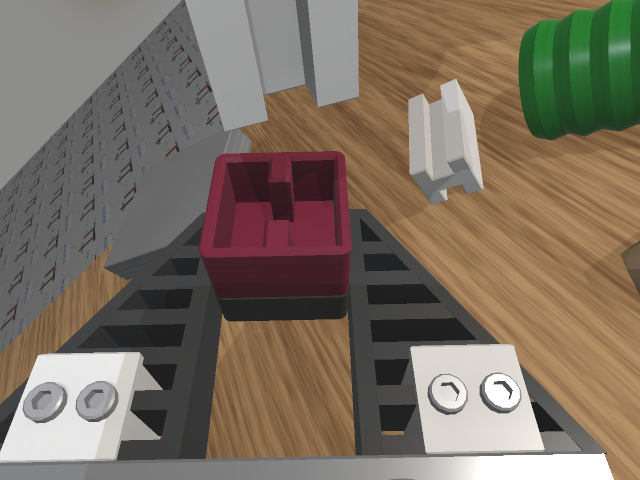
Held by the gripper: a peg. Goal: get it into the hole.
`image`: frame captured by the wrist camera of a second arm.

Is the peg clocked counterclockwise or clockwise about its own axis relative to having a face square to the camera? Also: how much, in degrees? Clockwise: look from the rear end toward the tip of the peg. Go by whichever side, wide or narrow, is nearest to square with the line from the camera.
counterclockwise, 9°
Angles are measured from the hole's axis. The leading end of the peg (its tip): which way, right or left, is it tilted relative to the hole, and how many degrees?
Right, 3°
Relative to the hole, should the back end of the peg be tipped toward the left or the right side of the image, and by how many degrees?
Toward the right side, 3 degrees
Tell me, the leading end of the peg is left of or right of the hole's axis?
right
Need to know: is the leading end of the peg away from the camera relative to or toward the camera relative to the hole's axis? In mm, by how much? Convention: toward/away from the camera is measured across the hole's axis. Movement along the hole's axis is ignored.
away, 2.2 mm
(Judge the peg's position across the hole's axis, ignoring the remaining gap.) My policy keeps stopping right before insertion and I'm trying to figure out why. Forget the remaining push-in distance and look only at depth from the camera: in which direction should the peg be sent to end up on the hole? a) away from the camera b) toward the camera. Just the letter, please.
b
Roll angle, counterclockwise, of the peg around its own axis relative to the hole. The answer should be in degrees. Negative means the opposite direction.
+17
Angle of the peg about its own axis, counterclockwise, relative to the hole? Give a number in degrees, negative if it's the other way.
+17
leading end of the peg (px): (276, 80)
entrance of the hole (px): (277, 197)
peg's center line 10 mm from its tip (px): (265, 13)
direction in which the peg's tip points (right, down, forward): [0.08, 0.61, 0.79]
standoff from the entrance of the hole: 22.9 mm
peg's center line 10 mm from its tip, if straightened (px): (269, 13)
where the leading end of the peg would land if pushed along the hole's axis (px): (287, 188)
